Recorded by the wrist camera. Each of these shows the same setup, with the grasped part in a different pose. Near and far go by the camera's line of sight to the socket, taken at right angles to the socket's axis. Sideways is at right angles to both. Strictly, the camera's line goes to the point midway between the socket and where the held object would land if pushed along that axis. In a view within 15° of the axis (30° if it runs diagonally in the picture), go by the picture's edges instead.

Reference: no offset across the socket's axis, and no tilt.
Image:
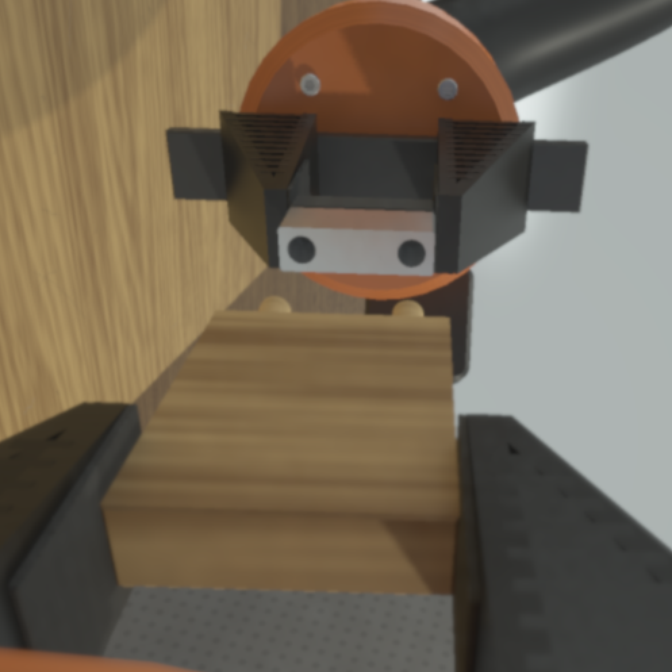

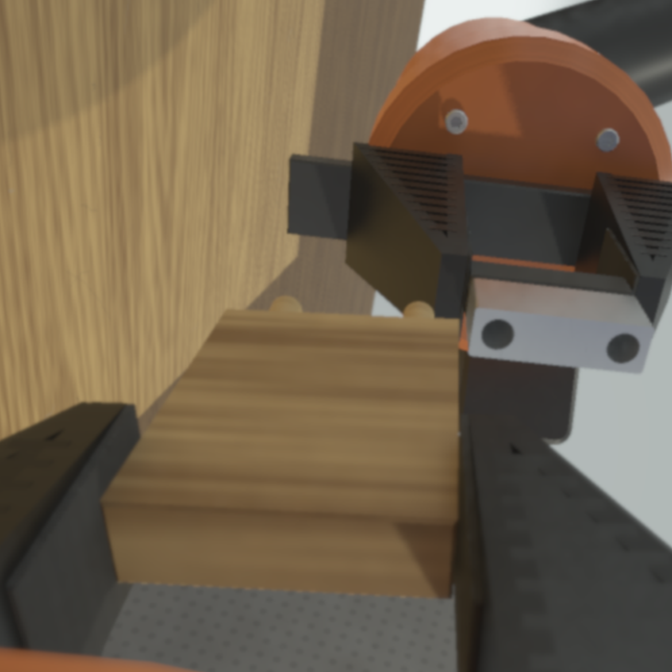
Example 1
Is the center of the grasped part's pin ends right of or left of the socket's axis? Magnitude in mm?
31.5 mm left
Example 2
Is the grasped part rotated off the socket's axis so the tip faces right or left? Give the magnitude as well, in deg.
2° right
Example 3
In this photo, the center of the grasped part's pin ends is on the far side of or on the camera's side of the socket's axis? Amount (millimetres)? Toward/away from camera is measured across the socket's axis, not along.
8.5 mm to the camera's side
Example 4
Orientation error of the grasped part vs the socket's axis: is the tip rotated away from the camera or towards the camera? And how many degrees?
0°
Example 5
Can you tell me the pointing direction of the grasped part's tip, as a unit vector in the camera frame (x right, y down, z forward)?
[0.04, -0.51, 0.86]

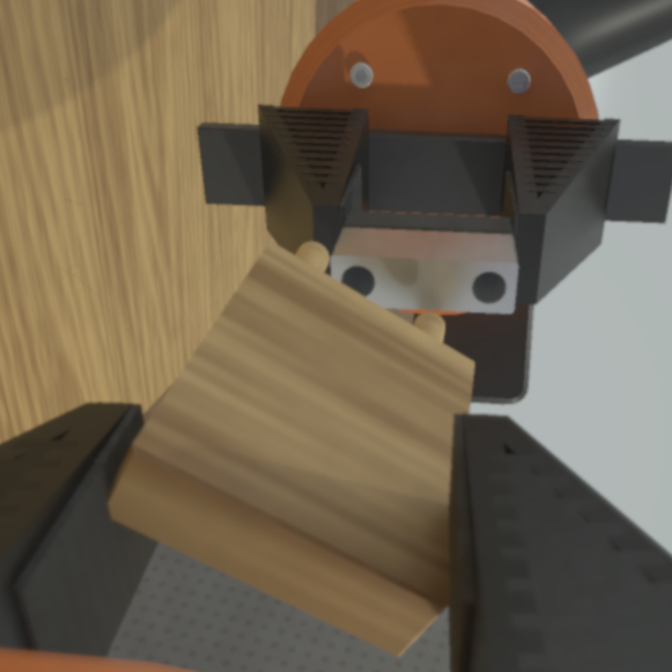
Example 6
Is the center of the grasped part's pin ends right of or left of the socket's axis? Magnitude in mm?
7.3 mm left
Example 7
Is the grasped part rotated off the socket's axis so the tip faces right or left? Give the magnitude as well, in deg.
3° right
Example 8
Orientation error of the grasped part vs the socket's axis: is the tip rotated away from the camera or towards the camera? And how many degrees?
4° towards
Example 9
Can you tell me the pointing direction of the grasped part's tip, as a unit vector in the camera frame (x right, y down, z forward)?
[0.11, -0.58, 0.81]

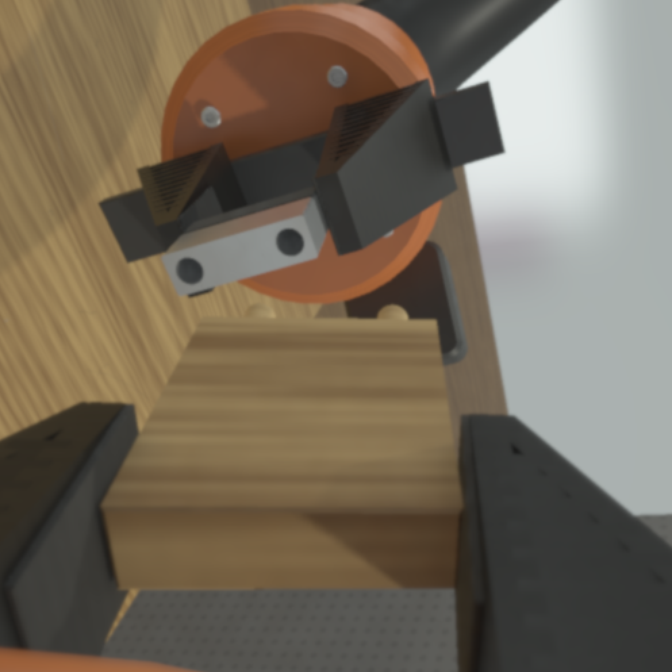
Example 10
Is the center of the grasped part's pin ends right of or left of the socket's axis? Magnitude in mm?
17.0 mm right
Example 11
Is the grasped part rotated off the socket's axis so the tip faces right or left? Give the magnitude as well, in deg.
2° left
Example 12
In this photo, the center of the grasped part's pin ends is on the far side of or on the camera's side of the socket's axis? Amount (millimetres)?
9.9 mm to the camera's side
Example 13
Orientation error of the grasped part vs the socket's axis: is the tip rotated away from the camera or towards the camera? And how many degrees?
2° away
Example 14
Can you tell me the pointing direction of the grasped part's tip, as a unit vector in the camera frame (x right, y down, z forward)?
[-0.04, -0.50, 0.87]

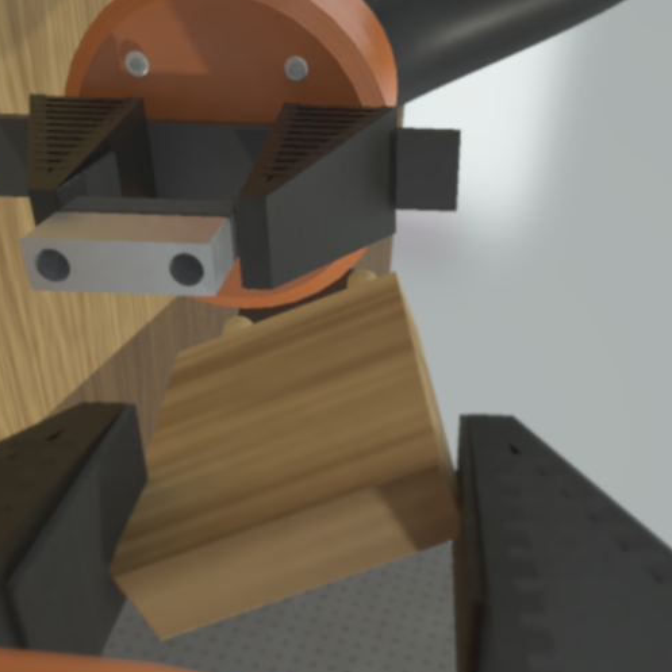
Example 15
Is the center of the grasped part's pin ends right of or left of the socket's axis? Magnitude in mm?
24.9 mm right
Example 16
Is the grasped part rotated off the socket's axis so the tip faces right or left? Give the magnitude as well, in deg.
6° left
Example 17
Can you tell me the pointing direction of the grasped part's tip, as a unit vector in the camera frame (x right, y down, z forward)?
[-0.11, -0.53, 0.84]

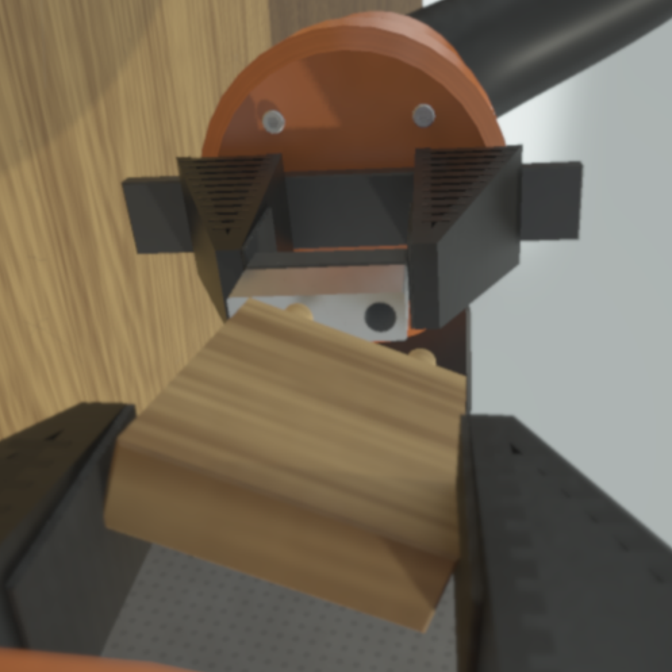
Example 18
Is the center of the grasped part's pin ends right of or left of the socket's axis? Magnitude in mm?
7.1 mm right
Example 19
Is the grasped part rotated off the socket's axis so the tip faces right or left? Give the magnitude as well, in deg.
4° right
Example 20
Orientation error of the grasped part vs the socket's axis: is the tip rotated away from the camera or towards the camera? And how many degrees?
5° away
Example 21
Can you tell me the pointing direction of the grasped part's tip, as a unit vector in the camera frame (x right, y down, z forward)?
[0.06, -0.43, 0.90]
